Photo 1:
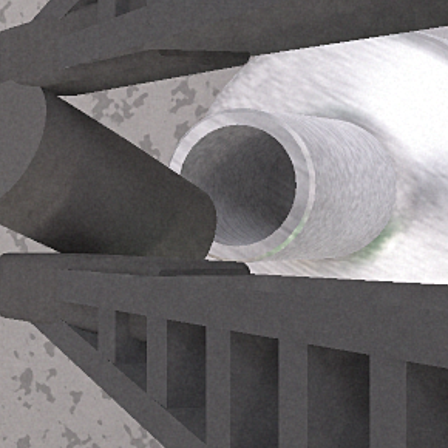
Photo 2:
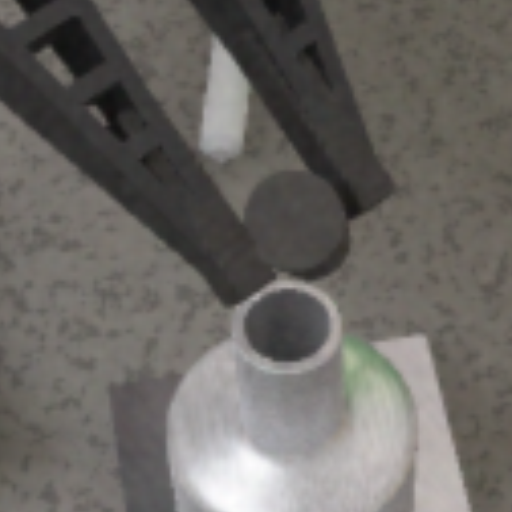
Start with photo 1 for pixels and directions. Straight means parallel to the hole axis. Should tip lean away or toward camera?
away
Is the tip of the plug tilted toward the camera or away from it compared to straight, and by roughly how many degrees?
Toward the camera, 20°
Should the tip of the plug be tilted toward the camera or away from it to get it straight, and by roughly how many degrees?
Away from the camera, 20°
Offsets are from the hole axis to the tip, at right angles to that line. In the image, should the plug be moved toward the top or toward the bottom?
Top
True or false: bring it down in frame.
False
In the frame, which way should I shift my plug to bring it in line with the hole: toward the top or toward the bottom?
top
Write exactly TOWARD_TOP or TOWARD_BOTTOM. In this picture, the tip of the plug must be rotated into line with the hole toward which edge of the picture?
TOWARD_TOP
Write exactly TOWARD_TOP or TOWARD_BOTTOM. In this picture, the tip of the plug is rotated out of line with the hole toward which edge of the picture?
TOWARD_BOTTOM
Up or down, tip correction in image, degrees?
Up 23°
